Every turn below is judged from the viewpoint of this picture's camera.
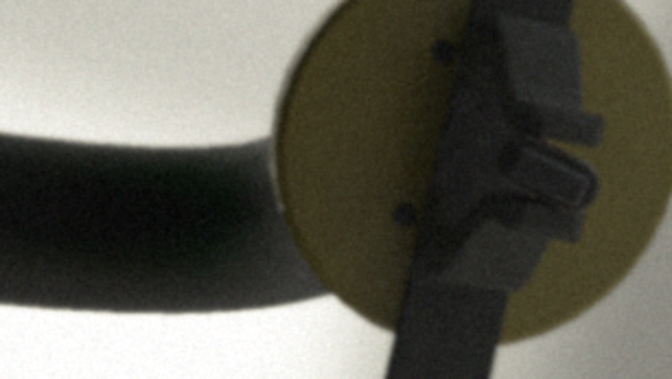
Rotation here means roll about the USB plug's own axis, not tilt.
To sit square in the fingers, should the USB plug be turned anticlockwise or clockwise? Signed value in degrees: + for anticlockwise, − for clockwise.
+15
